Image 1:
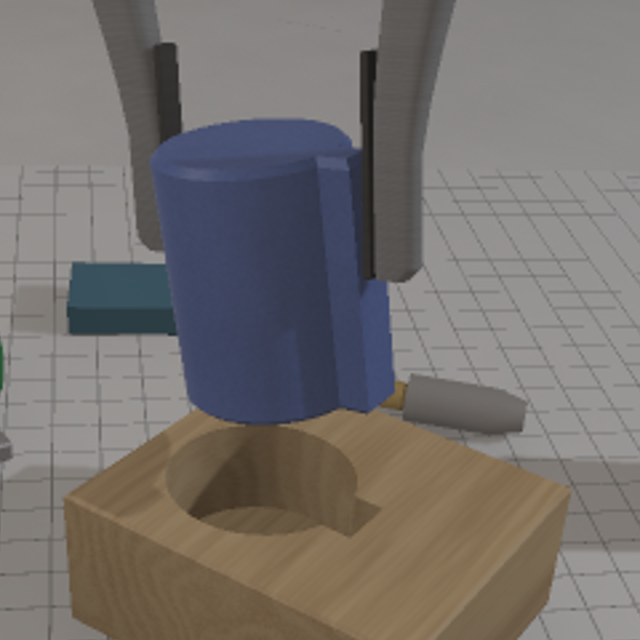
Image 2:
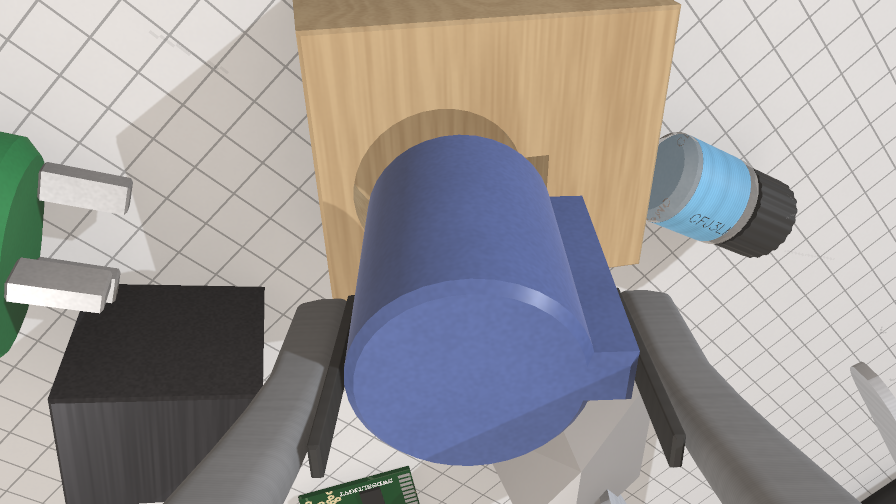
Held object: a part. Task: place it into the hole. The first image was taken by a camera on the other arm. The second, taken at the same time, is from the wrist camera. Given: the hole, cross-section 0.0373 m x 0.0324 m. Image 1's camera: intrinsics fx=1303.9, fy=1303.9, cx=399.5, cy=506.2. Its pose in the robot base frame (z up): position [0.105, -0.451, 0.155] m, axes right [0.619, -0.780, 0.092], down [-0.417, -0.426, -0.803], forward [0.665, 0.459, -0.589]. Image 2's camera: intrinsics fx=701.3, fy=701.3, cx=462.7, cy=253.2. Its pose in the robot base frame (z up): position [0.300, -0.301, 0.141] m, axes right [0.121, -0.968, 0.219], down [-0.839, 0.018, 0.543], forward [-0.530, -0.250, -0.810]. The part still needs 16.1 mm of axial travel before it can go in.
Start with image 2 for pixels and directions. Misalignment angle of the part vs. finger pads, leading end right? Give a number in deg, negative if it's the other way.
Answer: -1
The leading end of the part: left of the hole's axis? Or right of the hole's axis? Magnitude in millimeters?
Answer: right, 1.4 mm
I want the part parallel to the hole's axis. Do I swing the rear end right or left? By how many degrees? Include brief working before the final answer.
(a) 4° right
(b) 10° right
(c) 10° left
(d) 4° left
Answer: Leading end at (459, 215)
30 mm back along its center line: (467, 333)
If it were straight, that would be at (508, 330)
The difference has a component of 39.0 px left
At about 7.64 px/mm, that's 39.0 / 7.64 = 5.1 mm
Its rear end leans asin(5.1 / 30) = 10° that way, so its leading end points right
=> b
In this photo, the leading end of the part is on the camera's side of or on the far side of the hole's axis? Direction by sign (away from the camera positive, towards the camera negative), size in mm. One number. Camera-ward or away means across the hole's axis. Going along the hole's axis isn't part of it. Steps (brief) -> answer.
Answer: Image 2: leading end at (459, 215), hole at (440, 190)
Image 1: leading end at (279, 386), hole at (262, 476)
Let g be the gap along the axis, d the offset away from image 2's camera, and s the offset to the right in image 2
s ≈ 1.4 mm
In image 2 it looks 5.0 mm out along the axis: 0.51 g + 0.86 d - 0.01 s = 5.0
In image 1 it looks 14.9 mm out along the axis: 0.82 g - 0.55 d - 0.16 s = 14.9
Solving: g = 16.0 mm, d = -3.7 mm
=> -3.7
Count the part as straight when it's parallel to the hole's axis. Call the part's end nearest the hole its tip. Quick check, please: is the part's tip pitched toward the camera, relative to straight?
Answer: No
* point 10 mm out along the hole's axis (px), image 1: (264, 427)
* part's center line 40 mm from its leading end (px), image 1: (250, 142)
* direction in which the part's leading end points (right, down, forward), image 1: [0.06, 0.86, 0.51]
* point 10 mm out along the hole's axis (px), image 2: (451, 217)
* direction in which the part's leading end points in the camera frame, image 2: [-0.04, -0.55, 0.83]
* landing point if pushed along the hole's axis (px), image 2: (440, 172)
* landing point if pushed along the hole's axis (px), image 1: (276, 467)
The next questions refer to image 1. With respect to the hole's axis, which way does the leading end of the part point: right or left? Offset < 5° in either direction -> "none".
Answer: right
